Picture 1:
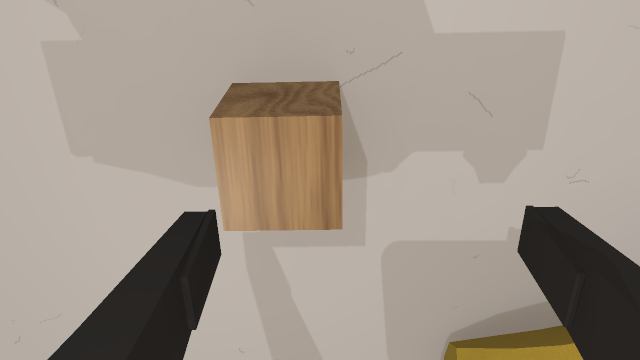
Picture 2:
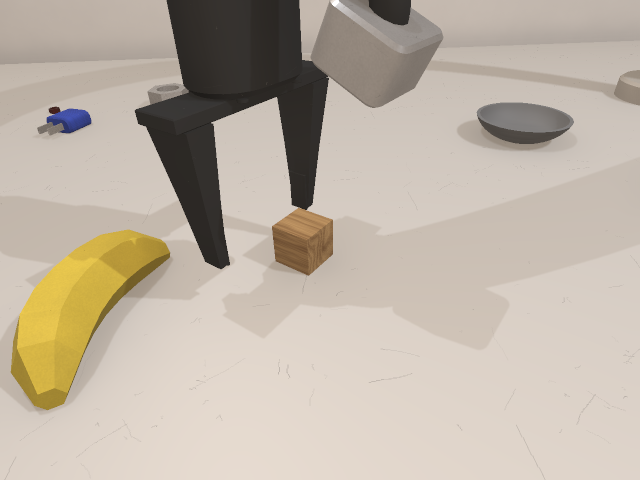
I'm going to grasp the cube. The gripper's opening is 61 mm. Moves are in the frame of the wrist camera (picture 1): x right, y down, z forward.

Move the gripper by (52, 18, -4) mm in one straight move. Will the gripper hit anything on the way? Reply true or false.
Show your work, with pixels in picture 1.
Path of the gripper's tip: (368, 230) to (638, 326)
Height above the table: 23 mm to 33 mm
After 1 mm, a finger hits the cube at (221, 214).
Answer: true

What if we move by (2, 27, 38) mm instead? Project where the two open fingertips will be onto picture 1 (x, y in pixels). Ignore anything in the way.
(252, 312) and (469, 310)

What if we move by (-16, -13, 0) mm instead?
(140, 166) and (441, 162)

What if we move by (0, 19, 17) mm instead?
(233, 303) and (490, 301)

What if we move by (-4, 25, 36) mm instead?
(232, 309) and (452, 307)

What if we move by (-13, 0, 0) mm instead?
(152, 232) and (453, 228)
